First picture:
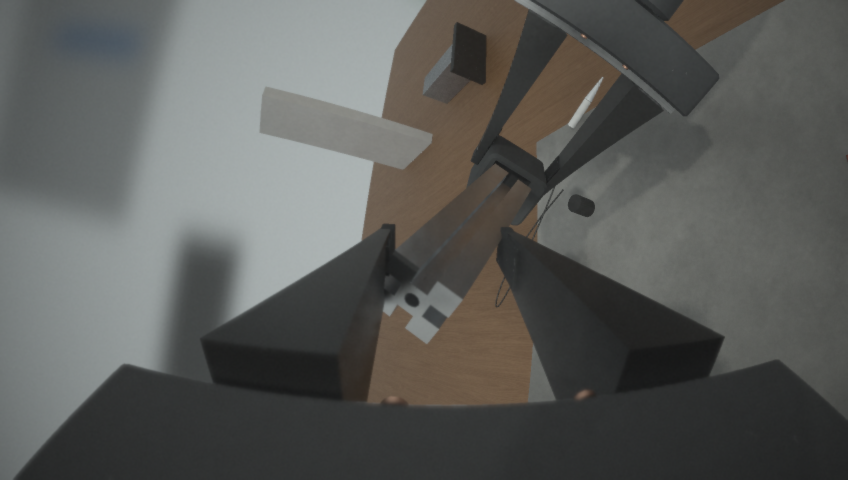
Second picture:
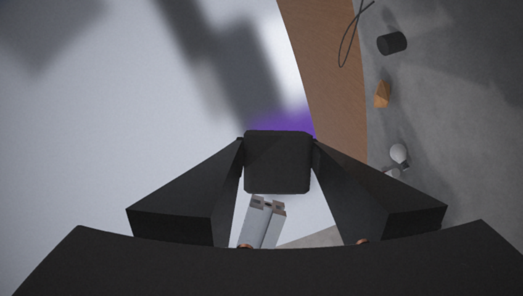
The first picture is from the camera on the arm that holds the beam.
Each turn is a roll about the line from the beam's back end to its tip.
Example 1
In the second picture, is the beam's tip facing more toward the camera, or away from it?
Toward
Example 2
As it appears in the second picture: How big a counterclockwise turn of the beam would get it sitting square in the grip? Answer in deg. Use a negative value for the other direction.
-26
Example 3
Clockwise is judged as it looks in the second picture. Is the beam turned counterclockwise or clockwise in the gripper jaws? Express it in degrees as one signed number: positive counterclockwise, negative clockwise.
26
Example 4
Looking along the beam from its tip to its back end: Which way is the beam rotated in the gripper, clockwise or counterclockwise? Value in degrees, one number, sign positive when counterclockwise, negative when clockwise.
26
